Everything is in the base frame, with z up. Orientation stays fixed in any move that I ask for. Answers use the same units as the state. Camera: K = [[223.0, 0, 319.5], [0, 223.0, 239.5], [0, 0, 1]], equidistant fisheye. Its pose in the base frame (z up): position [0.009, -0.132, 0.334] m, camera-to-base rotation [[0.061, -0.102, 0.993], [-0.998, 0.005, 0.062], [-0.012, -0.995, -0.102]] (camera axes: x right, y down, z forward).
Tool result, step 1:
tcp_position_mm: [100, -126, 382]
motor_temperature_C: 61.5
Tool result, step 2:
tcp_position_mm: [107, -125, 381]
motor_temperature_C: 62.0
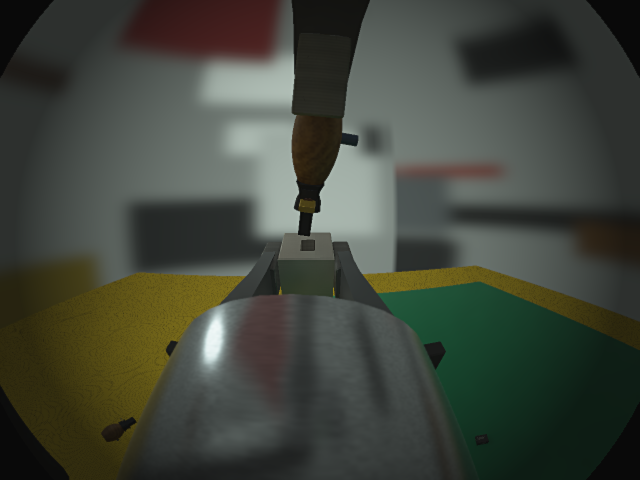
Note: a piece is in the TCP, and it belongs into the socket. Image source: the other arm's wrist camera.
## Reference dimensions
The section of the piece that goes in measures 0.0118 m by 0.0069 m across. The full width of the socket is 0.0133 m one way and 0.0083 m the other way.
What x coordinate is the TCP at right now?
107 mm
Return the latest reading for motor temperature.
62.0 C
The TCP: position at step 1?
[100, -126, 382]
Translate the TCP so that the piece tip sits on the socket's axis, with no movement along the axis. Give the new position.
[105, -127, 380]
